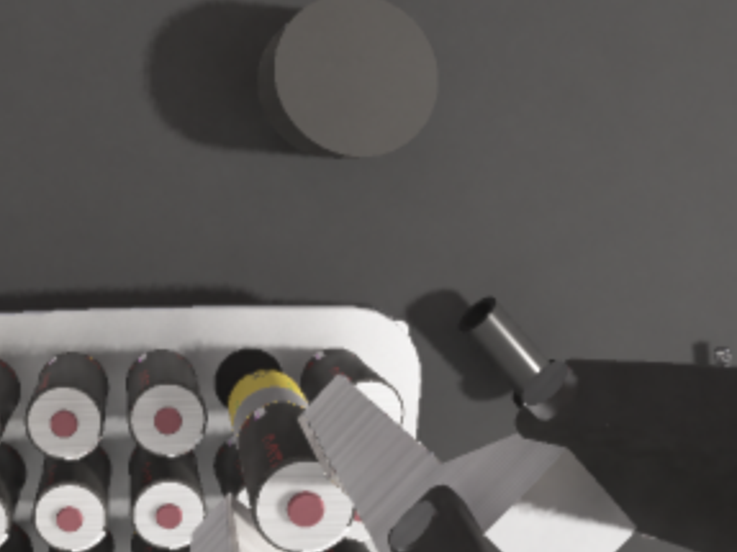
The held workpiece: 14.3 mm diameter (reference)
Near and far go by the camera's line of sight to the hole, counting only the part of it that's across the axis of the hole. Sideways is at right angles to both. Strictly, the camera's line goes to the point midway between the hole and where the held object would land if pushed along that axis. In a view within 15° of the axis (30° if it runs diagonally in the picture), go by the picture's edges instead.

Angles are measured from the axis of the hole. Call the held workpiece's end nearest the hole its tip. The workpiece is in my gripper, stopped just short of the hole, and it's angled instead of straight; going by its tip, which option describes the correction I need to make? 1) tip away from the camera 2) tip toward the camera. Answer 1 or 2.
2
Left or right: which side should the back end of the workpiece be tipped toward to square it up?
Right
